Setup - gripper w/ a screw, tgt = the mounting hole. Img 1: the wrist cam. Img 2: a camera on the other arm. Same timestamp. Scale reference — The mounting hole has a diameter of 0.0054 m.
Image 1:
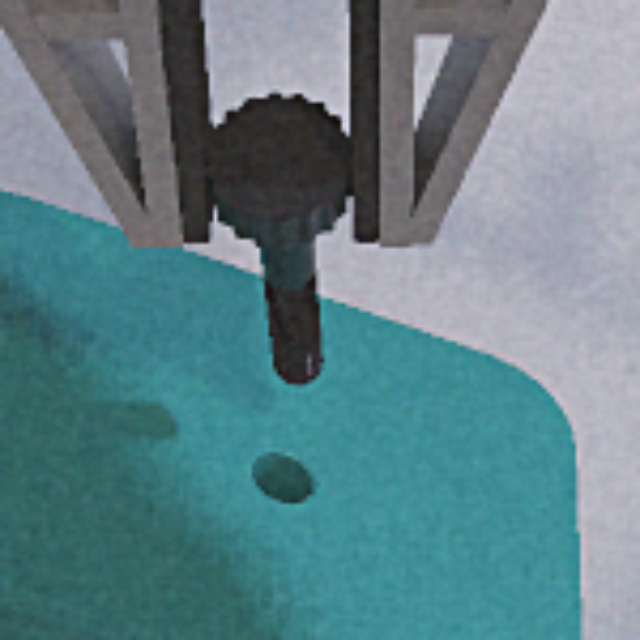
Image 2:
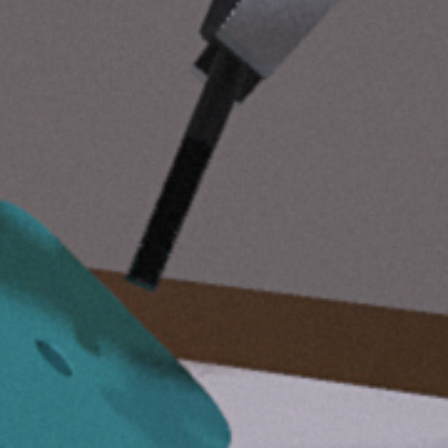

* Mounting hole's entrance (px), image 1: (283, 475)
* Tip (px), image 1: (298, 363)
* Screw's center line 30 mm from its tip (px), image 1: (280, 177)
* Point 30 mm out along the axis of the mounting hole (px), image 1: (433, 219)
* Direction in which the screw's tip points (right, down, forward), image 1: [0.00, 0.31, 0.95]
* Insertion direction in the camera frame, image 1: [-0.40, 0.59, 0.70]
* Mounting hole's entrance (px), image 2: (55, 357)
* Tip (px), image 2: (140, 285)
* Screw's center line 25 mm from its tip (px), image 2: (225, 79)
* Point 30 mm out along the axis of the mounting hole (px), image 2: (252, 164)
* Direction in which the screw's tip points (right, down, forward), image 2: [-0.38, 0.92, -0.14]
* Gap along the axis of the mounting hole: 1.2 cm
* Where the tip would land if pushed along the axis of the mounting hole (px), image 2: (67, 355)
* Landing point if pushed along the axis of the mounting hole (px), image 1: (246, 456)
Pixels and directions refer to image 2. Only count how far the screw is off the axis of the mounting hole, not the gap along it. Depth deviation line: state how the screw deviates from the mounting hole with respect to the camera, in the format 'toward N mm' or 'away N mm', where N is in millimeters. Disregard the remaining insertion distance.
away 3 mm
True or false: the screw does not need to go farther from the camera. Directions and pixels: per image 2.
True
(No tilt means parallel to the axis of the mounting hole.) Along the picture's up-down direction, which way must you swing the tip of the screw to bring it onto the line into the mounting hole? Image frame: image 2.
Upward
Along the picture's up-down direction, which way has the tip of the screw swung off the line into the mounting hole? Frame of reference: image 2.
Downward
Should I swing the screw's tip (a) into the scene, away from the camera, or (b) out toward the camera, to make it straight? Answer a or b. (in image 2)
a
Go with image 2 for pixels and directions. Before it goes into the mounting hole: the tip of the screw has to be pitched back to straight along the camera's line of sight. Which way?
Away from the lens
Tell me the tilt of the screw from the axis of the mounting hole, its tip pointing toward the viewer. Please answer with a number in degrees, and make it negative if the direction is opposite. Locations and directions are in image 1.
-29
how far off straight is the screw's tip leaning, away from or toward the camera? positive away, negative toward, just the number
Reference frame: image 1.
+29°
